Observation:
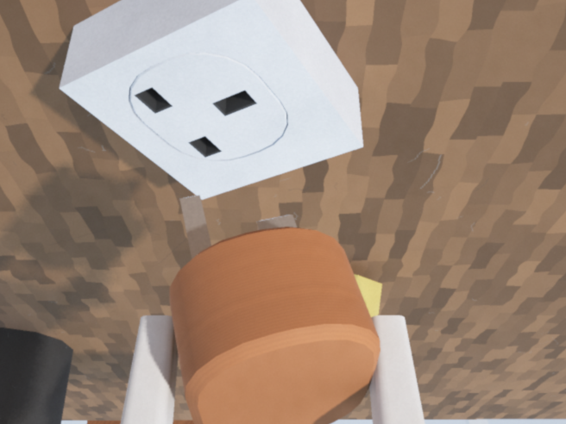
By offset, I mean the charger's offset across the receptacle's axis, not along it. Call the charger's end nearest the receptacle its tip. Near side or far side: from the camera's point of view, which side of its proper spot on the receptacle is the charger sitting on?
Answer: Near side

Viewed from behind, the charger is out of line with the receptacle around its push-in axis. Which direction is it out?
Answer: Clockwise

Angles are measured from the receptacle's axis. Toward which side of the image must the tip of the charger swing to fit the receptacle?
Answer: Right

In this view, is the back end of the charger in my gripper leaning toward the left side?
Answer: No

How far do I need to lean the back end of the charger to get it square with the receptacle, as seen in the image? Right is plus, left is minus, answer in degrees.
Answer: -13.1°

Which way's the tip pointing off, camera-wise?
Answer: Away from the camera.

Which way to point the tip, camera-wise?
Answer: Toward the camera.

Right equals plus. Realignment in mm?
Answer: -9 mm

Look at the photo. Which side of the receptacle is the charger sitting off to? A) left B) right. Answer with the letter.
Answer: B

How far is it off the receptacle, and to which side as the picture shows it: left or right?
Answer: 9 mm to the right
